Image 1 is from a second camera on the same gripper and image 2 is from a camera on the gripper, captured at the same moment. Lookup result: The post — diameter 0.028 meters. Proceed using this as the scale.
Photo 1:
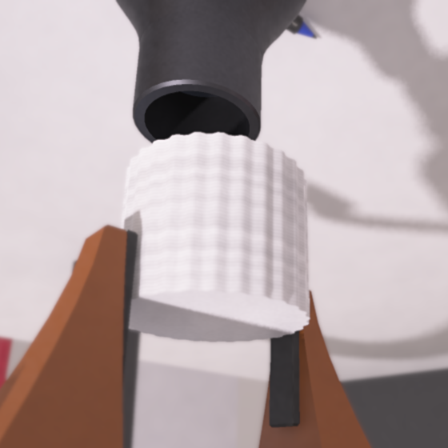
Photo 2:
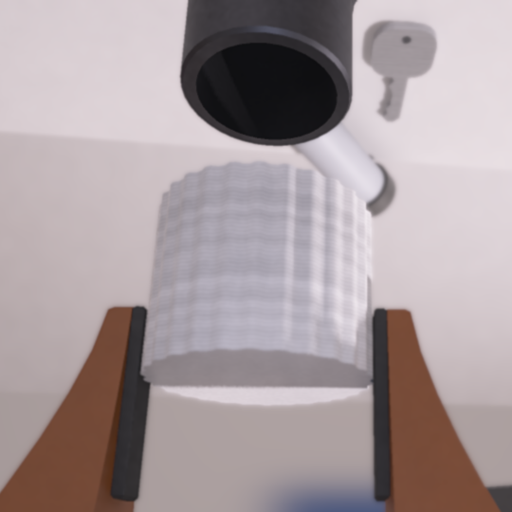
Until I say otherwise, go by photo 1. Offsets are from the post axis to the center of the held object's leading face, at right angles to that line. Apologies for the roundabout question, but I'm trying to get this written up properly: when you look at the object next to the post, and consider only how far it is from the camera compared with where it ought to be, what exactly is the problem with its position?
It's too close to the camera
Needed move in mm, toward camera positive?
-7.0 mm
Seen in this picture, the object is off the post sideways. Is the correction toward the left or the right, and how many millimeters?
Toward the left, 4.9 mm
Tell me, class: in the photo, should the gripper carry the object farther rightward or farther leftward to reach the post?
It should carry it farther leftward.
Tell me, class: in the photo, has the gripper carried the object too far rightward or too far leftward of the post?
It has carried it too far rightward.
